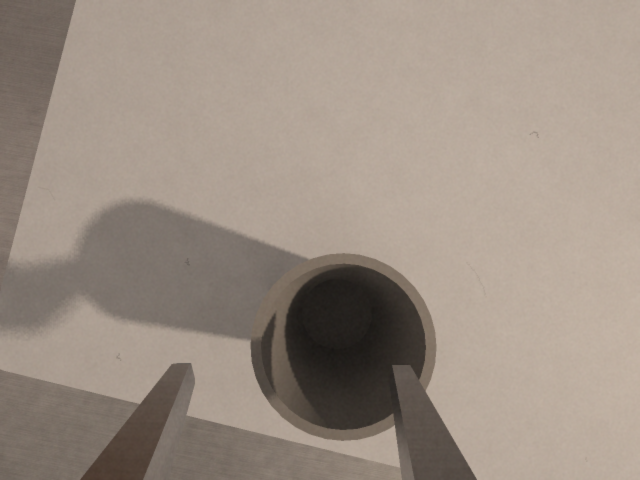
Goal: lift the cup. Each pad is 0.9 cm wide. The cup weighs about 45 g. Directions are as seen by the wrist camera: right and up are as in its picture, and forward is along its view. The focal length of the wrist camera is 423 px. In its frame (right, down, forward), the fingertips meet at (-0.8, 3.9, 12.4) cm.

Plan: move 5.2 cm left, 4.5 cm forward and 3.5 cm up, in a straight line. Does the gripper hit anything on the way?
Yes.

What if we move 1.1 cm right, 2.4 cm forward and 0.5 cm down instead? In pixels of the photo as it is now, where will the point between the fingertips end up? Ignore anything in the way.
(327, 365)

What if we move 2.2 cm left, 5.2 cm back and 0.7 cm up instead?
(141, 427)

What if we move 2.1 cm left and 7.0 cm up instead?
(219, 132)

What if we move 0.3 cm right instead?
(300, 371)

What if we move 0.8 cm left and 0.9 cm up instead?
(264, 339)

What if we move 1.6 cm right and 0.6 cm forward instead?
(345, 365)

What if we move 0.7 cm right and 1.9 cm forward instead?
(317, 354)

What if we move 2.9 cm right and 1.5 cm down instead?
(391, 421)
